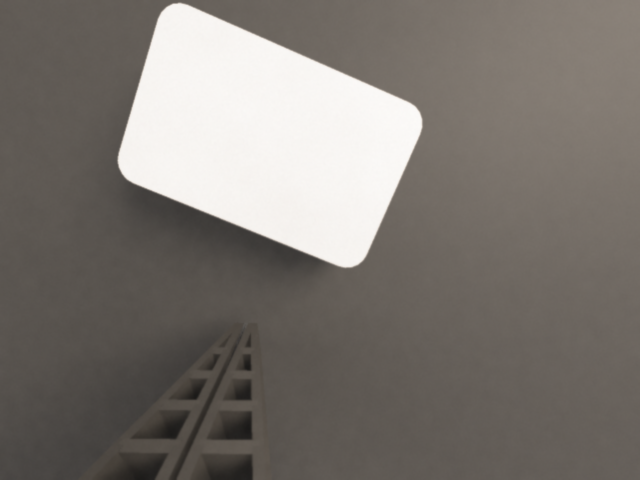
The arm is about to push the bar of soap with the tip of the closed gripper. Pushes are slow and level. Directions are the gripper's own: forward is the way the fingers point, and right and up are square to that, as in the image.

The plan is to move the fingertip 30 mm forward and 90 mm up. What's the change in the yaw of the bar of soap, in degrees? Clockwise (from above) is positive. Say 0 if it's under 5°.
35

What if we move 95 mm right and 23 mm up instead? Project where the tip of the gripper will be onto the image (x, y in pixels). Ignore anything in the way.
(491, 294)
